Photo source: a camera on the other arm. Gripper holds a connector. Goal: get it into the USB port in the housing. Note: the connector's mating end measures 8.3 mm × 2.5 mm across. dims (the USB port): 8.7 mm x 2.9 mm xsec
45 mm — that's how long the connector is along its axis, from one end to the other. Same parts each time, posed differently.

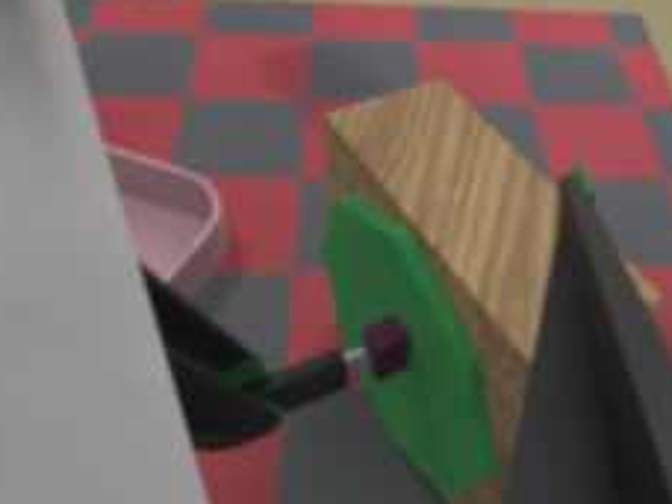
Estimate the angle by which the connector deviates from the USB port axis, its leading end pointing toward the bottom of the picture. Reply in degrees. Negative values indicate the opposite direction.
2
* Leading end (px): [366, 358]
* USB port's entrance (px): [369, 355]

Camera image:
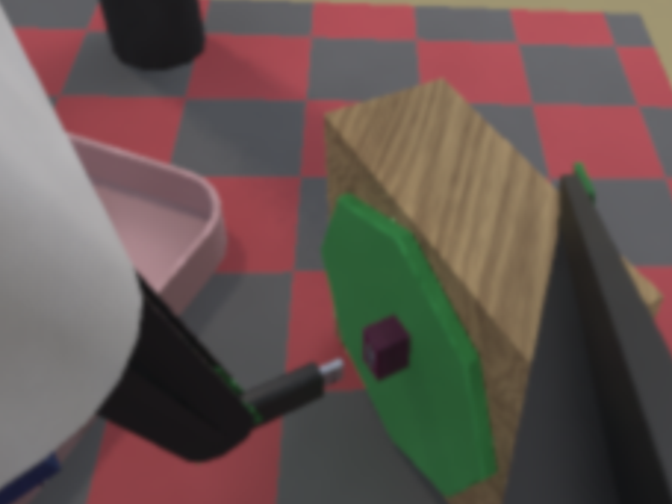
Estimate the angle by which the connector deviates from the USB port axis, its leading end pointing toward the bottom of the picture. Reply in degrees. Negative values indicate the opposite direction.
0
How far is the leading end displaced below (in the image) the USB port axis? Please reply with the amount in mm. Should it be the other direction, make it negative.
0.0
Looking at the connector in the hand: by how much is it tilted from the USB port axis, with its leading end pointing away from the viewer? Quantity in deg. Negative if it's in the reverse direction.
0
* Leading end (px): [342, 368]
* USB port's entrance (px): [369, 355]

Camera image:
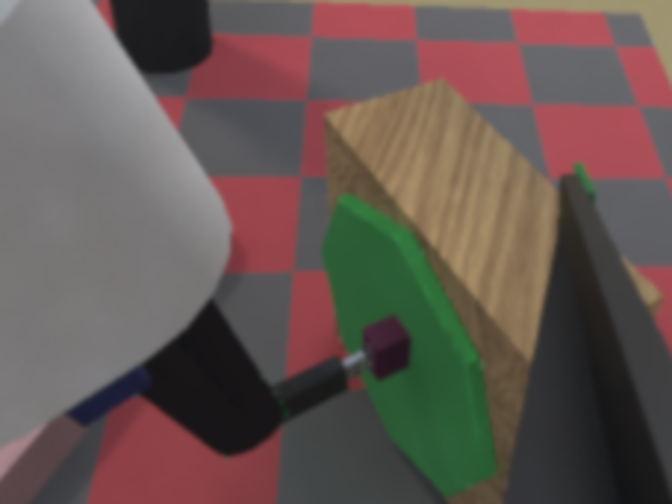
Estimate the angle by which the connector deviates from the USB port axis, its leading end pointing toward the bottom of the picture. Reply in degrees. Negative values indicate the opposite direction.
-2
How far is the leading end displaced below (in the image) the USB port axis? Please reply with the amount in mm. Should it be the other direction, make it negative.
0.8
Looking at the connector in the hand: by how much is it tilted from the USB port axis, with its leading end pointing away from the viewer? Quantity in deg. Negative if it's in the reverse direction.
-3
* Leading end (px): [365, 360]
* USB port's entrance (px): [369, 355]

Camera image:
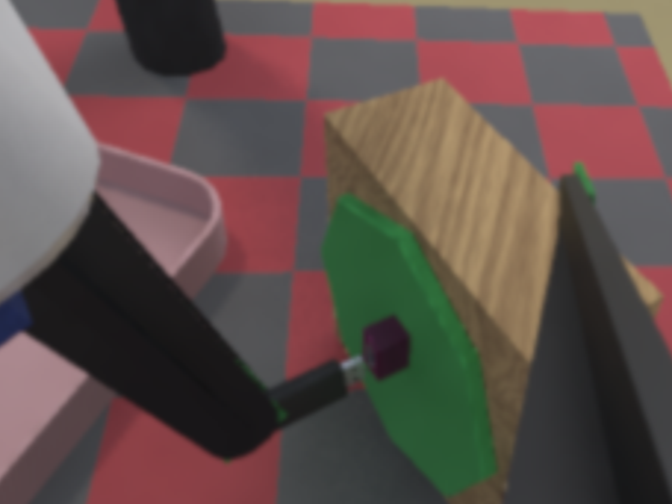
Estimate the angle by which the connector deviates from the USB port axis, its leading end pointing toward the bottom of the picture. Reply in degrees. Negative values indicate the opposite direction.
-1
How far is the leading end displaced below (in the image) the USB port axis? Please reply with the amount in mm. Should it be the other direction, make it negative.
2.1
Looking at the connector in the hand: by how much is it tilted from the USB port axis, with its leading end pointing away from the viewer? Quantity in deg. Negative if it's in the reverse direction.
3
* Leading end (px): [362, 366]
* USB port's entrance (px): [369, 355]

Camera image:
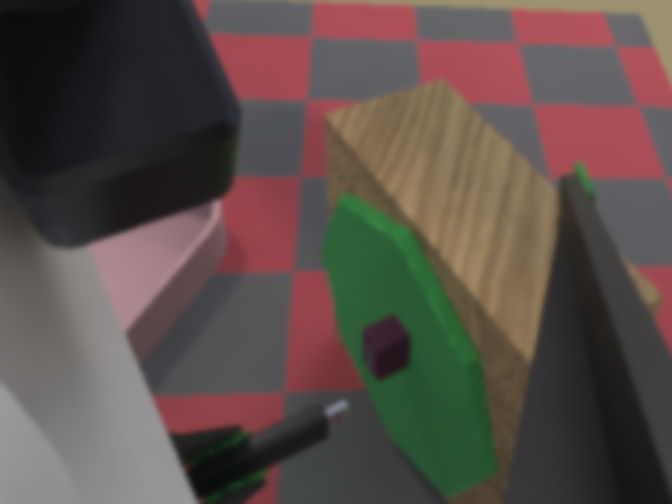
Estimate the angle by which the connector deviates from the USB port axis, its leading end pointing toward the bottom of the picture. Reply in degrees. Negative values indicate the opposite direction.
0
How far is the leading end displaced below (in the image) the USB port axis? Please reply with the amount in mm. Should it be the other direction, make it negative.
11.0
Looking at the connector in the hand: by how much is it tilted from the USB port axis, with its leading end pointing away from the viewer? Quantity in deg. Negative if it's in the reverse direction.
0
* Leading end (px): [347, 409]
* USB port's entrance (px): [369, 355]

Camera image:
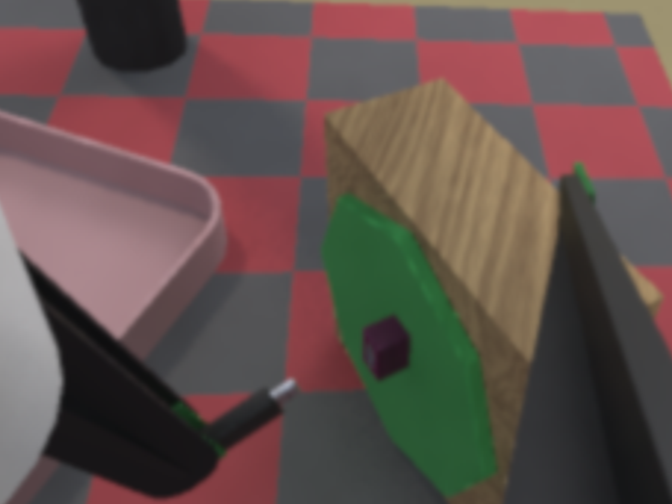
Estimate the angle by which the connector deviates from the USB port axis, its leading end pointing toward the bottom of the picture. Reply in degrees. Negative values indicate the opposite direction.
-9
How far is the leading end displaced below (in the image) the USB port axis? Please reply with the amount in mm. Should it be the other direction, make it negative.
-1.1
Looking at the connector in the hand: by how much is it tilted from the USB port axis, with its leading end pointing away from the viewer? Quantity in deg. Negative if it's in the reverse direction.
-14
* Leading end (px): [297, 384]
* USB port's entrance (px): [369, 355]

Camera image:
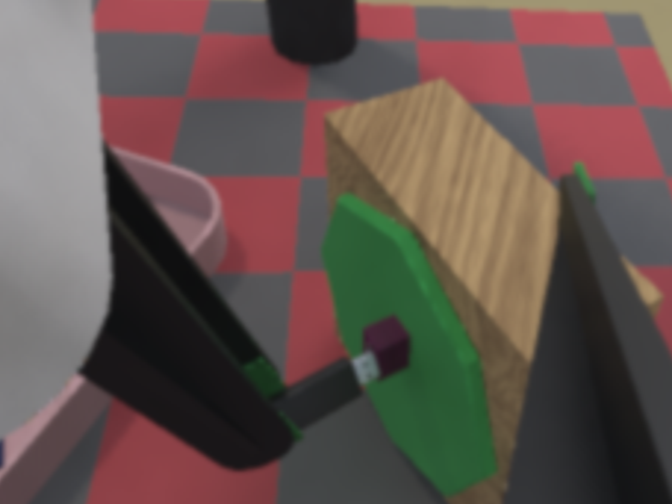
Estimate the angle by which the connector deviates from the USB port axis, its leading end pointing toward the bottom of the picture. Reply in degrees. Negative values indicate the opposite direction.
-4
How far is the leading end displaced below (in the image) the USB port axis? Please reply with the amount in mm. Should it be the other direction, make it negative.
2.7
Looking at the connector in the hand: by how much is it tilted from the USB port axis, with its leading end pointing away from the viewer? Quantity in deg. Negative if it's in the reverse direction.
2
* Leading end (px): [374, 363]
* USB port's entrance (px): [369, 355]

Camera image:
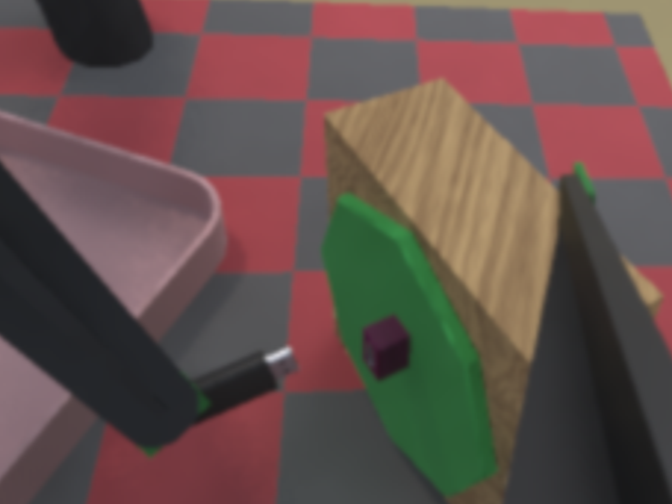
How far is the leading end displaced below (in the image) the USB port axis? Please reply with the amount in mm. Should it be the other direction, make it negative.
-7.9
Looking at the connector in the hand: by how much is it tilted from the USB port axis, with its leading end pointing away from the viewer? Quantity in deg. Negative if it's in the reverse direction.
-14
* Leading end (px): [294, 358]
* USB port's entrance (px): [369, 355]
